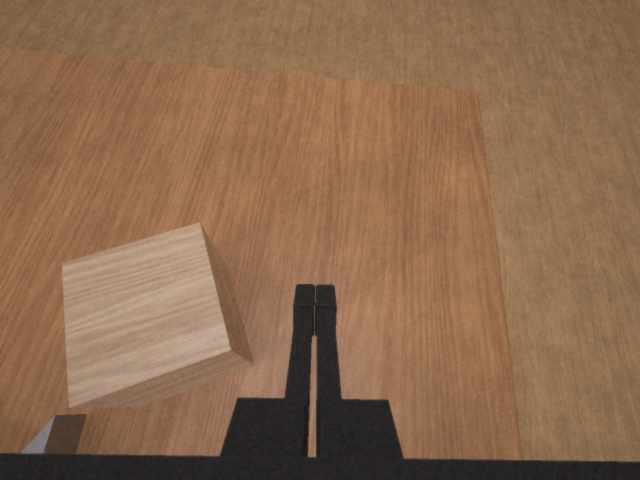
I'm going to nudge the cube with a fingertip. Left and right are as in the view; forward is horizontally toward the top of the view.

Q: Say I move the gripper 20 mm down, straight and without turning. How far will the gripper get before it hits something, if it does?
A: All the way

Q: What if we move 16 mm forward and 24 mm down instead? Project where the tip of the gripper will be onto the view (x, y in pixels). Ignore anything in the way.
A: [315, 282]

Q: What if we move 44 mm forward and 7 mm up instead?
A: [315, 204]

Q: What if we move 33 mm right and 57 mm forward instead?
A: [378, 190]
